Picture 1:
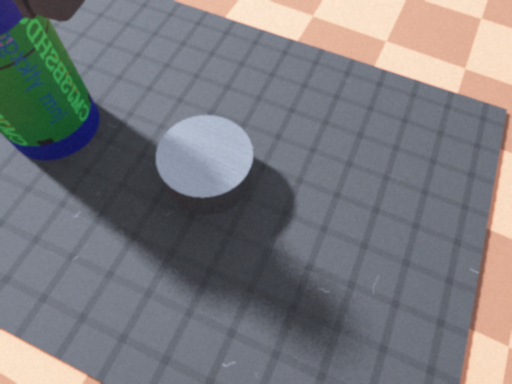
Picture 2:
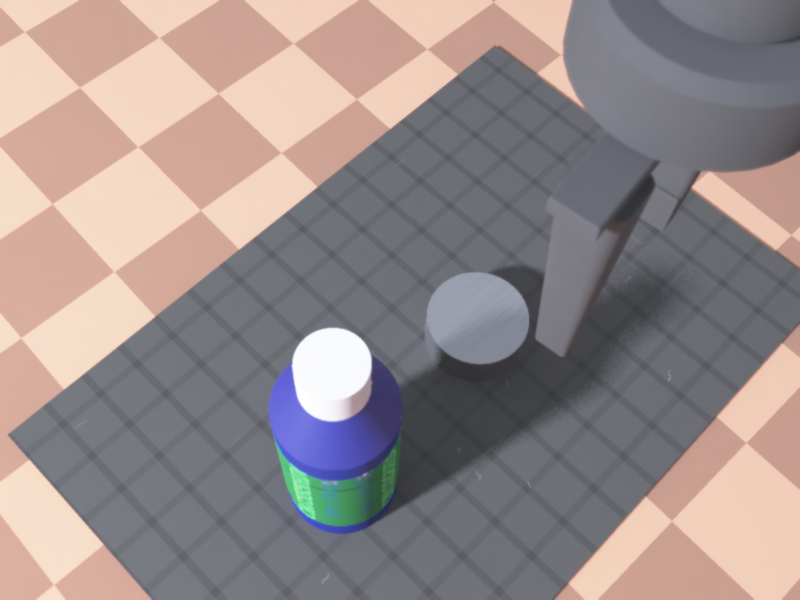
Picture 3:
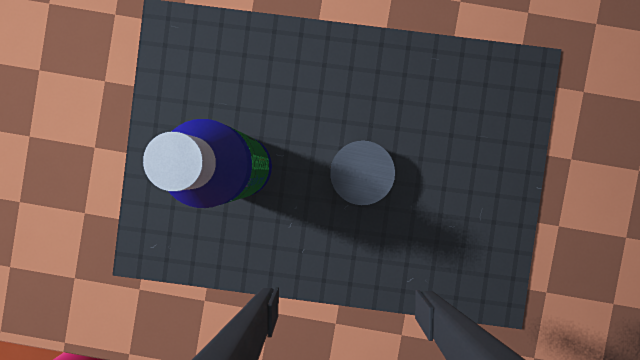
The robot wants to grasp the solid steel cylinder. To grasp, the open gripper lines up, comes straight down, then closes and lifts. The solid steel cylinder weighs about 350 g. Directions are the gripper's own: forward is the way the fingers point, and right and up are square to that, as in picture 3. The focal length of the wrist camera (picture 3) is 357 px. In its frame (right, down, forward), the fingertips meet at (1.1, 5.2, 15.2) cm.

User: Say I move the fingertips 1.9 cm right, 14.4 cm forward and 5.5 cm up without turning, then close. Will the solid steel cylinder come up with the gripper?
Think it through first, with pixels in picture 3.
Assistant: Open fingertips: (325, 172) and (395, 173)
Their height above the table: 1.0 cm
Way in: clear.
The fingers overlap it by 1.2 cm from their tips.
Width at the pads: 5.0 cm
Once gripped, the pads press on it head-on.
Weight: about 350 g
Center of mass: (361, 172), 0.1 cm horizontally from the middle of where it's gripped
The pads can hold that.
Answer: Yes

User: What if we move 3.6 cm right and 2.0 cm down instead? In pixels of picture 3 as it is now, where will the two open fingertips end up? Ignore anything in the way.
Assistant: (361, 349) and (498, 352)

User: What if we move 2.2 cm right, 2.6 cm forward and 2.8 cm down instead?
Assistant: (328, 339) and (445, 341)

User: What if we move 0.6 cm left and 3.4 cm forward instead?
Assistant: (275, 277) and (387, 279)
